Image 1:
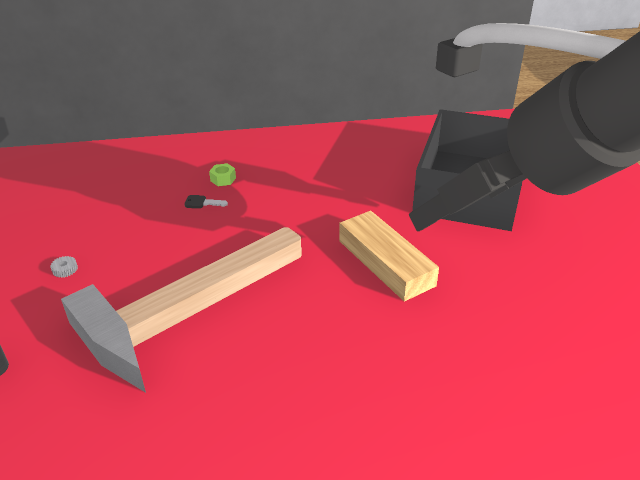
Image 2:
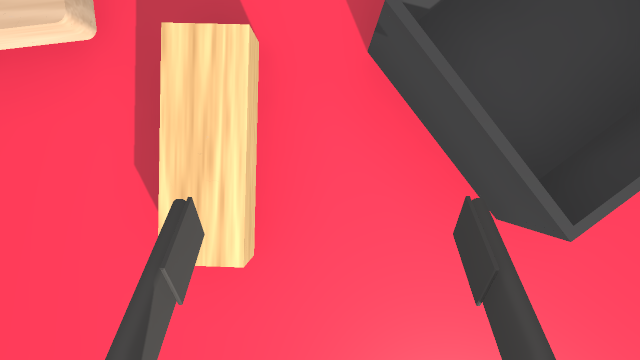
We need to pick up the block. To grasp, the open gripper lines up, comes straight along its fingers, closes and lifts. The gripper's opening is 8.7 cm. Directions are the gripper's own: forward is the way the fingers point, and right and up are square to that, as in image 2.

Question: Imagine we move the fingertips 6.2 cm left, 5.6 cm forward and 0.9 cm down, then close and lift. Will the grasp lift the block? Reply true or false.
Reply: true

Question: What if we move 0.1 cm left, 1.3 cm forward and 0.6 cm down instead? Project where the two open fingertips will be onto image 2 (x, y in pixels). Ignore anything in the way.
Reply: (208, 201) and (442, 201)

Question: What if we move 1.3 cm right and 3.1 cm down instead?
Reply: (250, 269) and (474, 269)
